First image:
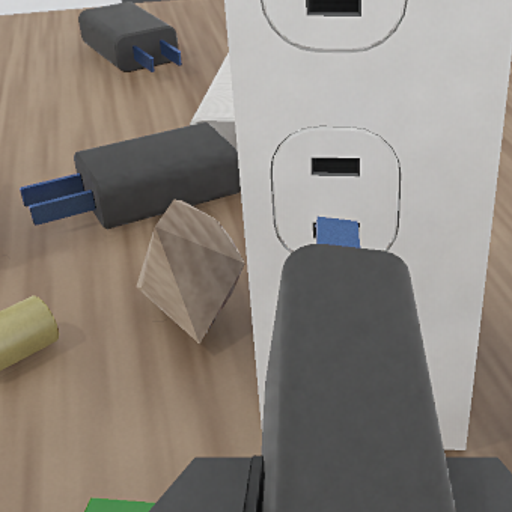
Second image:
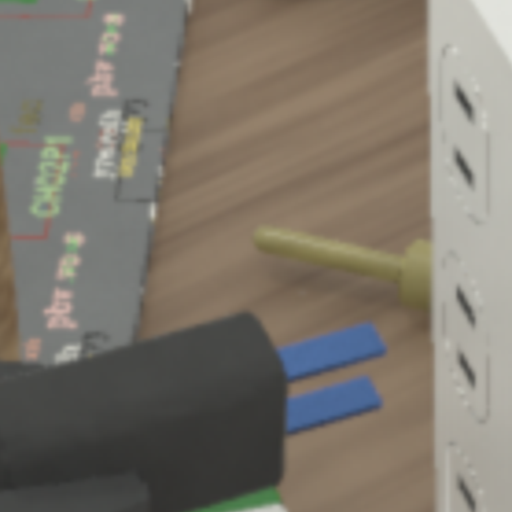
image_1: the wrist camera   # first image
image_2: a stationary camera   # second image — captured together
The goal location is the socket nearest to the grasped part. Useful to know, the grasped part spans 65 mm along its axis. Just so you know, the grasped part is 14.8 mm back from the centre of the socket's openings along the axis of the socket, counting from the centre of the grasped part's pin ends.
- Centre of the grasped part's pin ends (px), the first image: (330, 255)
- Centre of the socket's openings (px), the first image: (335, 199)
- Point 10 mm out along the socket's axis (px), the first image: (332, 230)
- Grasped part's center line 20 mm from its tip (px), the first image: (334, 335)
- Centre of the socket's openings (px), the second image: (465, 337)
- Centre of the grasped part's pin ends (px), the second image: (378, 365)
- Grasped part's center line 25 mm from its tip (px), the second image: (231, 408)
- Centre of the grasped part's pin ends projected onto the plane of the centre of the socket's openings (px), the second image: (465, 345)
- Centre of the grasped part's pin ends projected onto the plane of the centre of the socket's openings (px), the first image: (335, 207)
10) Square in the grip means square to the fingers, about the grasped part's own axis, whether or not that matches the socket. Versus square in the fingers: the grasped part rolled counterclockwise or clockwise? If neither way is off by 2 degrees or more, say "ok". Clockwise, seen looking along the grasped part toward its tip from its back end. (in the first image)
Clockwise
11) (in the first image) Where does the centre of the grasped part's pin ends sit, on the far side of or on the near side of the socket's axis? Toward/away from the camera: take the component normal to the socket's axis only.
Far side
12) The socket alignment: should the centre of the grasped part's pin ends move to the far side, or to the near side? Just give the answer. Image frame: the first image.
Near side
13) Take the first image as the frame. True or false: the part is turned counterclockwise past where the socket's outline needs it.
False
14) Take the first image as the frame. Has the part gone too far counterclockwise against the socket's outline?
No
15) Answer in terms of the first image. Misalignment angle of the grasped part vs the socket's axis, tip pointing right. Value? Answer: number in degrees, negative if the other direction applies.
-5
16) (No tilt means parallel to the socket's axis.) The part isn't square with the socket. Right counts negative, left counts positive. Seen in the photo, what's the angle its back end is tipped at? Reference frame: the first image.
-5°
